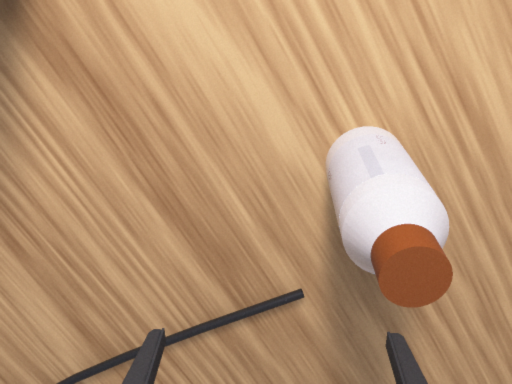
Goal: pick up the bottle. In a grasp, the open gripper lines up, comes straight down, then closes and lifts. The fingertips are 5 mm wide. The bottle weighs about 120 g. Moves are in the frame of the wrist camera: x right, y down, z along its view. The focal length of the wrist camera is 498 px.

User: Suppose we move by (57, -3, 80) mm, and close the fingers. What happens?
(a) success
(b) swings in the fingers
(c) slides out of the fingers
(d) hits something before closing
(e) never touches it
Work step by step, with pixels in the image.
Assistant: Open fingertips: (330, 275) and (471, 276)
Their height above the table: 99 mm
Way in: clear.
The fingers overlap it by 21 mm from their tips.
They meet a corner or a slope.
That's too steep for friction to hold.
Answer: c

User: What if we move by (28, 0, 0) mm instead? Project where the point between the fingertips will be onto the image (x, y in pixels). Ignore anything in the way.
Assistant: (378, 337)
